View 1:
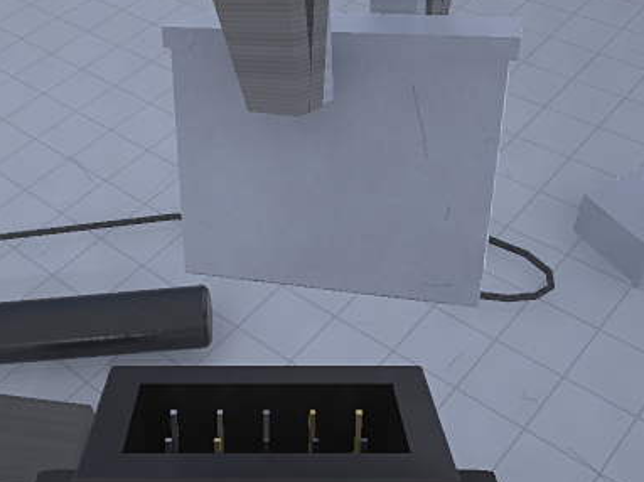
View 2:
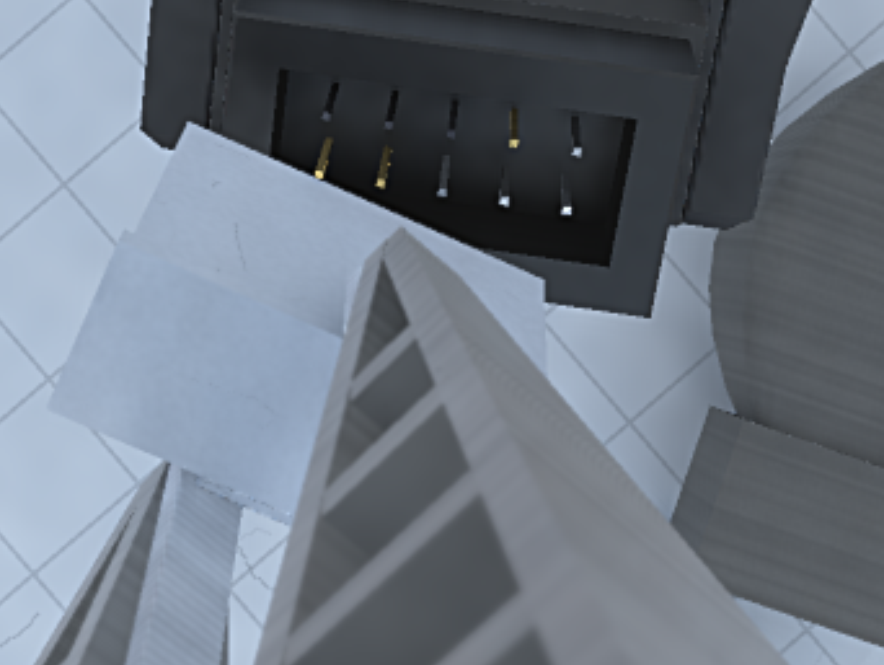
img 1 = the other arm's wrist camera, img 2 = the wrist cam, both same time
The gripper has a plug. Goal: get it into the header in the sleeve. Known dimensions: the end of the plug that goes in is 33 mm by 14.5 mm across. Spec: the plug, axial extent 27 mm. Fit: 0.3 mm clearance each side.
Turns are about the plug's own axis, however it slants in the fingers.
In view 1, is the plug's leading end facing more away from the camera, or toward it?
Away

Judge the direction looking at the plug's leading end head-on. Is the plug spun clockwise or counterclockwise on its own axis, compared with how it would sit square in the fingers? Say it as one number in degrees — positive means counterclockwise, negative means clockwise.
-18

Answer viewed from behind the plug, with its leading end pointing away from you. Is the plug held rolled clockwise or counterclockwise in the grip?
Counterclockwise

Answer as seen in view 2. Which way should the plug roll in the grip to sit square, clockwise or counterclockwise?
Clockwise
